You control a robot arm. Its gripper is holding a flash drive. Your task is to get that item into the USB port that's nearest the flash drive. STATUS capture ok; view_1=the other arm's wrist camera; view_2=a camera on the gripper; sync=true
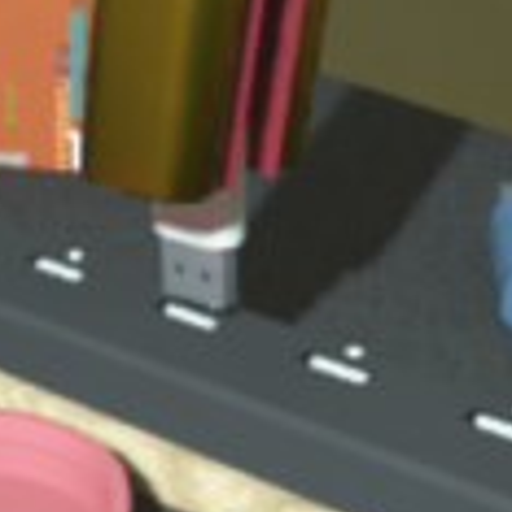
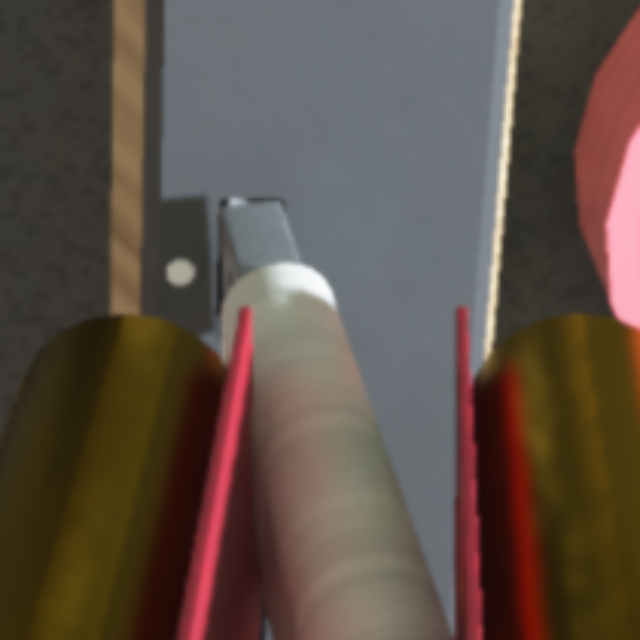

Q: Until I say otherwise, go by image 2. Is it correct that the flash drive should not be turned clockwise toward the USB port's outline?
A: No
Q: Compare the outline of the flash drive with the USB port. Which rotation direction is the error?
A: Counterclockwise
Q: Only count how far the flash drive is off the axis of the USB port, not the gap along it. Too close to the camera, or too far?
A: Too close.
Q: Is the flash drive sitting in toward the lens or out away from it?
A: in
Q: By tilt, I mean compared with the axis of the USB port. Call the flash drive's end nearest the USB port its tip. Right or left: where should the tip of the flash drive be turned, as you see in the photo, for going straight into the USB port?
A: right
